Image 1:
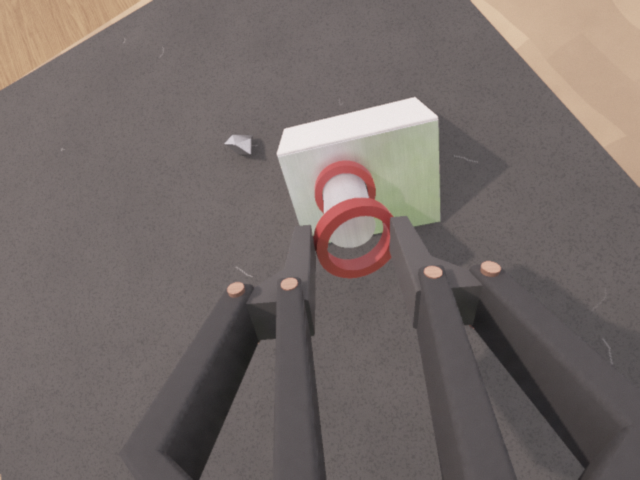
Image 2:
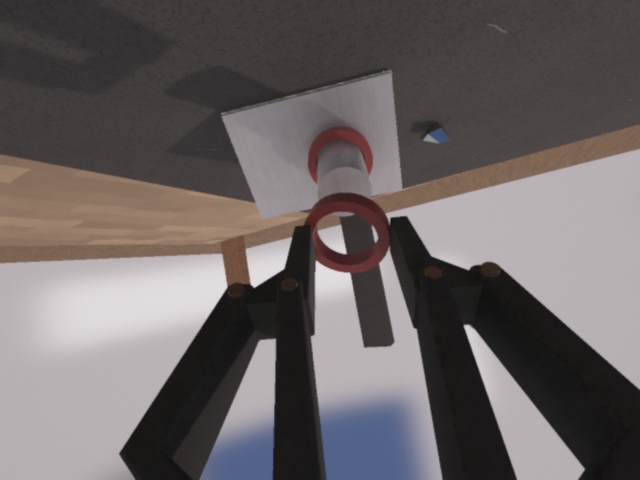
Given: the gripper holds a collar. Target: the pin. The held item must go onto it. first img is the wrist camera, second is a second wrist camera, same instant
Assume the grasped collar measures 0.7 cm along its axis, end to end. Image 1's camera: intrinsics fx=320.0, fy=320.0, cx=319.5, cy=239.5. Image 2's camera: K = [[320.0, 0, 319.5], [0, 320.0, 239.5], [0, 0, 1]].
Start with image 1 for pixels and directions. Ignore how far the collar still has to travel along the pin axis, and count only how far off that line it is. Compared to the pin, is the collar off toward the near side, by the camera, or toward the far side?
Toward the near side, 7 mm.

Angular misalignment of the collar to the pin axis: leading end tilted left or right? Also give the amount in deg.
12° left

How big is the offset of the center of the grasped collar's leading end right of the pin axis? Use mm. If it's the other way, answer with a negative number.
1

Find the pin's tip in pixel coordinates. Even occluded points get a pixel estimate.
(349, 227)

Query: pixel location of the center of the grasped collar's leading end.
(353, 234)

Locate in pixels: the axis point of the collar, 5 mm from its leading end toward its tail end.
(357, 241)

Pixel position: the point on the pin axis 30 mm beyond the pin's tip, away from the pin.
(356, 271)

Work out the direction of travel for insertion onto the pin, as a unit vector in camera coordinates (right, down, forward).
[0.00, -0.57, 0.82]

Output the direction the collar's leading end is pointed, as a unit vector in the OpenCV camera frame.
[-0.22, -0.55, 0.81]

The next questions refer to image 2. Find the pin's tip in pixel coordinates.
(344, 192)

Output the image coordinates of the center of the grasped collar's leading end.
(347, 229)

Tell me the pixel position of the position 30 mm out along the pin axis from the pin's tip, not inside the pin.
(350, 233)

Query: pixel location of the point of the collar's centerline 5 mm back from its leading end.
(345, 236)

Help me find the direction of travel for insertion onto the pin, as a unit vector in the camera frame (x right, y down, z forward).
[0.00, -0.58, 0.81]

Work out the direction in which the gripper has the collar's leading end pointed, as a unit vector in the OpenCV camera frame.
[0.21, -0.58, 0.79]

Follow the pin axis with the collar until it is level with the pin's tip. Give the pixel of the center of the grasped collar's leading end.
(344, 208)

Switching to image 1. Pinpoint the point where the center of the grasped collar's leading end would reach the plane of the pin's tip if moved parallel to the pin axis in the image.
(350, 213)
